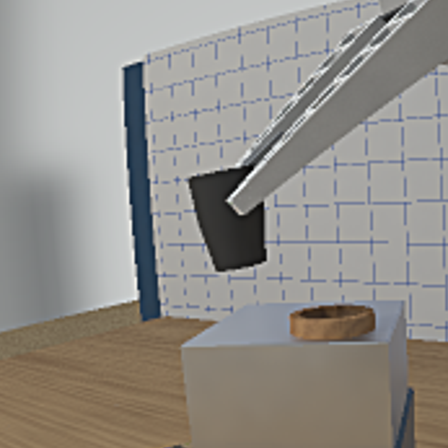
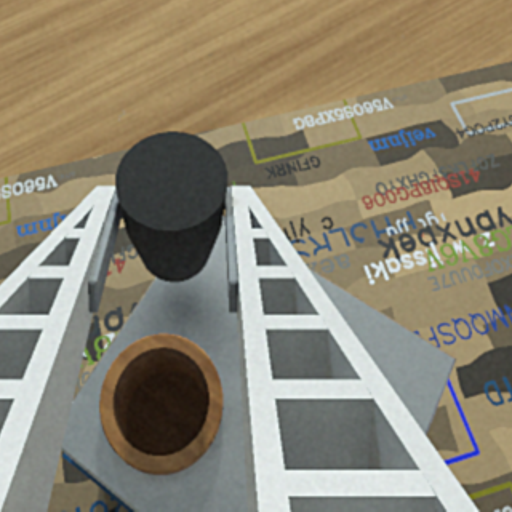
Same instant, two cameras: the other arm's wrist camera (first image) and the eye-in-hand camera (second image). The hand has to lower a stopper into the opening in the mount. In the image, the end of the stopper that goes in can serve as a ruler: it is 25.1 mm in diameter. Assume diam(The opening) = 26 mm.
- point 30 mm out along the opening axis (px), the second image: (153, 379)

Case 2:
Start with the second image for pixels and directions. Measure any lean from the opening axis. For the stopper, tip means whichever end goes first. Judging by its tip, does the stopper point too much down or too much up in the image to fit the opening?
down

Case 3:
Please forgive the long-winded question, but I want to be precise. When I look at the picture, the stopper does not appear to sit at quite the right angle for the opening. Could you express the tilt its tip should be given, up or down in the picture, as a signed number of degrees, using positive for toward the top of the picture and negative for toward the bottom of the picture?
+7°
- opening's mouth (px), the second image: (161, 399)
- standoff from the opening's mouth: 21.5 mm
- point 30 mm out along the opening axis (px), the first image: (327, 235)
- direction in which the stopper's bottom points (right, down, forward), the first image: [0.17, 0.96, 0.24]
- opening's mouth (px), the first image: (331, 312)
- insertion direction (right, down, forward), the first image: [0.05, 0.98, 0.20]
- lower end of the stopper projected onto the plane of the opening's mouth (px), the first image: (245, 322)

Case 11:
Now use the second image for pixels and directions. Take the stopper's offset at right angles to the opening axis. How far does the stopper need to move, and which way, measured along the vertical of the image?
33.7 mm toward the bottom

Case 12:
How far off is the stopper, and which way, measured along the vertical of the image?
33.7 mm toward the top
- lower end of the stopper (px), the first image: (241, 265)
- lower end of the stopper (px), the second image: (175, 247)
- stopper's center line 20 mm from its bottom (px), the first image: (230, 212)
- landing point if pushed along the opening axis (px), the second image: (178, 272)
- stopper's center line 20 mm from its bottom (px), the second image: (173, 211)
